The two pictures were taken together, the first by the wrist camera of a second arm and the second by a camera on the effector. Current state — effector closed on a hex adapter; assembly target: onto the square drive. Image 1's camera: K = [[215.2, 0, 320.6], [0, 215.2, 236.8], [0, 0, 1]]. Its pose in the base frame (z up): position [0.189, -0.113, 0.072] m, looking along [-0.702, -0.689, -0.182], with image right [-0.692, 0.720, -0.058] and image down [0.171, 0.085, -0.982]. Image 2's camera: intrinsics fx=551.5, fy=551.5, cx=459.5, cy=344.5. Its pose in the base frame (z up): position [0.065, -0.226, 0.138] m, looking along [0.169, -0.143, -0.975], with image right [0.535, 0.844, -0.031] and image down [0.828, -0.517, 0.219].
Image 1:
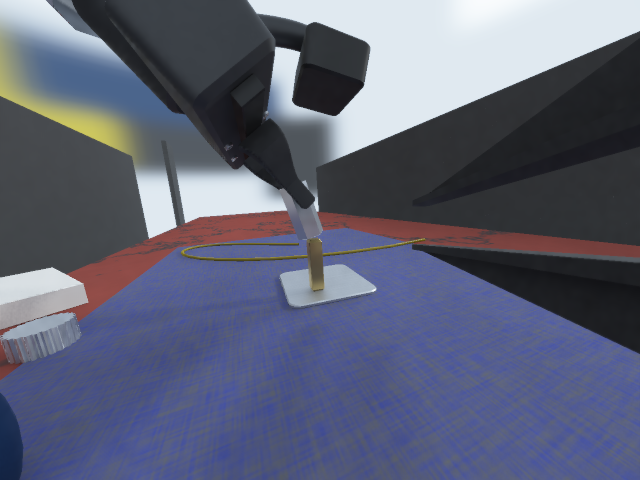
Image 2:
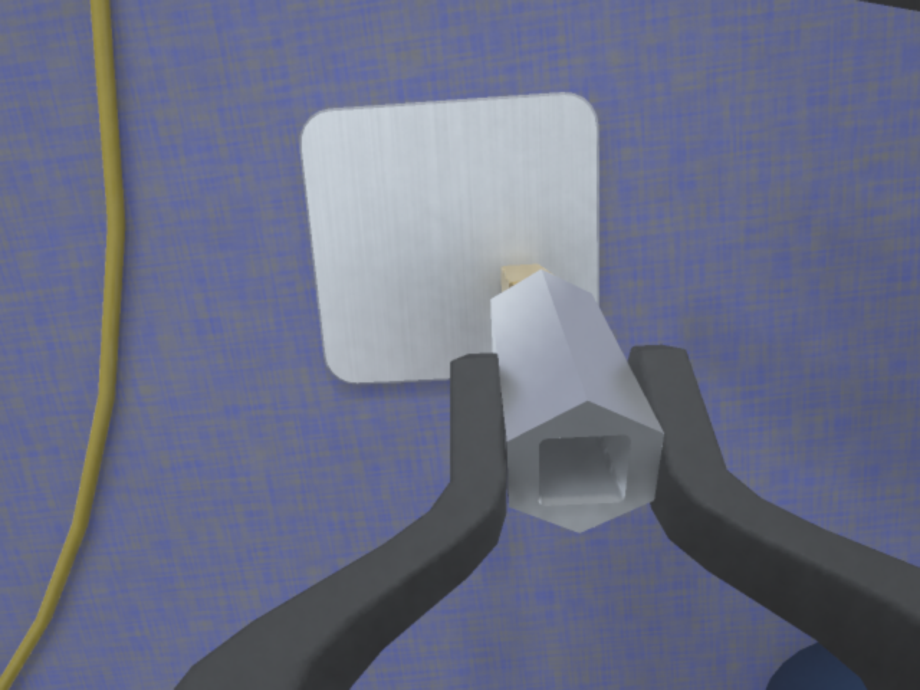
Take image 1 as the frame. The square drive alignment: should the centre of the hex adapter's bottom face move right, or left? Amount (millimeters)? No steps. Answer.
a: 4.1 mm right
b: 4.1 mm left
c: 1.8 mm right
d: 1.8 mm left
c

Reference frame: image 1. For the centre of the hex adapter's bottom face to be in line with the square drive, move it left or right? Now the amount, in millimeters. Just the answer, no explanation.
right, 1.8 mm

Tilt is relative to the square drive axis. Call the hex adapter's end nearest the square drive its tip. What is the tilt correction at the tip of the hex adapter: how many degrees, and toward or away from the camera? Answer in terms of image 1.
5° toward the camera

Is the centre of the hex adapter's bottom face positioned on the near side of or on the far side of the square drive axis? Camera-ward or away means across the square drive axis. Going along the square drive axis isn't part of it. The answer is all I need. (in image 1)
near side

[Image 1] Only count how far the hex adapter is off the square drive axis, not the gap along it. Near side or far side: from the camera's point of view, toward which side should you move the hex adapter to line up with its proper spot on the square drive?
Far side
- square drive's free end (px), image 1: (313, 238)
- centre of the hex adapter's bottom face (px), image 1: (311, 235)
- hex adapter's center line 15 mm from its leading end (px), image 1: (303, 215)
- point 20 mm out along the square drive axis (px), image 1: (311, 211)
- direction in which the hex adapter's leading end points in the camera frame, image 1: [0.32, 0.91, 0.27]
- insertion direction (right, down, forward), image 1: [0.06, 0.98, 0.18]
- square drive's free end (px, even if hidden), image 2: (537, 308)
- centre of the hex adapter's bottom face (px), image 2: (540, 321)
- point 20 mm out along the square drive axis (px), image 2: (552, 330)
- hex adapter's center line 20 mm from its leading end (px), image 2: (559, 386)
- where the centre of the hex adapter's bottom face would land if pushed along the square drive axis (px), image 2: (538, 318)
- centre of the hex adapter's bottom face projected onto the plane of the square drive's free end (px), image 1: (311, 238)
